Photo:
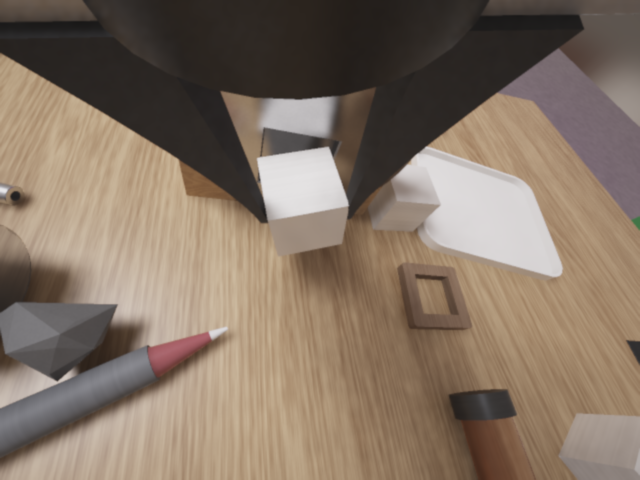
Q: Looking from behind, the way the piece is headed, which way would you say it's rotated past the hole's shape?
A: Counterclockwise.
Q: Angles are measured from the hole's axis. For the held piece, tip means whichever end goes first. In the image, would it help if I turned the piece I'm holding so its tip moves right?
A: Yes
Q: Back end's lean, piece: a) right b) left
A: a
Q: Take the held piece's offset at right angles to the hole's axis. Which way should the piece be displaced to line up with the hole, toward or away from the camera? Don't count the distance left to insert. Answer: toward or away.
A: toward
